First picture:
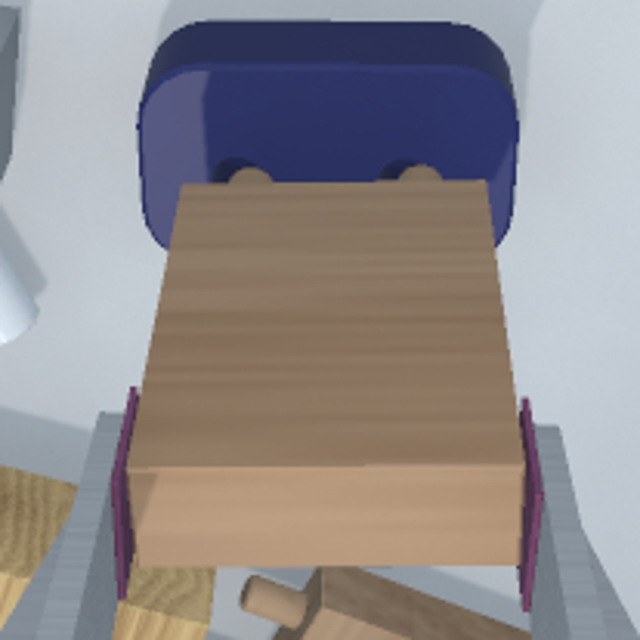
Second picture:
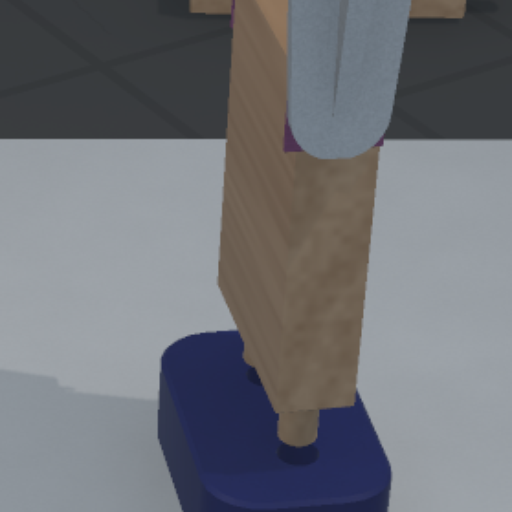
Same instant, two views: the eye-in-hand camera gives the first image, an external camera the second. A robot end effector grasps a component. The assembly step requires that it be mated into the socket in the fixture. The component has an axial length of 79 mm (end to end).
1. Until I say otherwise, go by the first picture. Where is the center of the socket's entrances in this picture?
(320, 180)
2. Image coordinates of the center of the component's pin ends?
(335, 185)
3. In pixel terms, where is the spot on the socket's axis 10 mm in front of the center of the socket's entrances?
(318, 212)
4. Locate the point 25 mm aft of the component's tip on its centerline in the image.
(333, 270)
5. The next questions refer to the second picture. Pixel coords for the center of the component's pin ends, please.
(279, 398)
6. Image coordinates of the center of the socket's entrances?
(282, 413)
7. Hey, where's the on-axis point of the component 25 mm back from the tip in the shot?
(288, 285)
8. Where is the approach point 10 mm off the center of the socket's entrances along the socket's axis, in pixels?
(285, 369)
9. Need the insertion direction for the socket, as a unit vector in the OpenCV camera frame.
[0.02, 0.81, 0.59]
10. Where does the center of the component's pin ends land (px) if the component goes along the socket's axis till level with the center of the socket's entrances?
(278, 406)
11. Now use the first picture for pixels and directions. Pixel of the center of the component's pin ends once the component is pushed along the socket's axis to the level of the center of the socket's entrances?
(335, 180)
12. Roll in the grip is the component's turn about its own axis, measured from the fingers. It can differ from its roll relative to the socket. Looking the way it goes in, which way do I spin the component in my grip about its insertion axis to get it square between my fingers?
Clockwise
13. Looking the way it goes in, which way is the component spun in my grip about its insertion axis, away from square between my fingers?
Counterclockwise
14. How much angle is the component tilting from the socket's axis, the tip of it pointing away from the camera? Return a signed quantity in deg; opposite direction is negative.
0
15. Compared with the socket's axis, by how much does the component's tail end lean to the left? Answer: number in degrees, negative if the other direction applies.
0
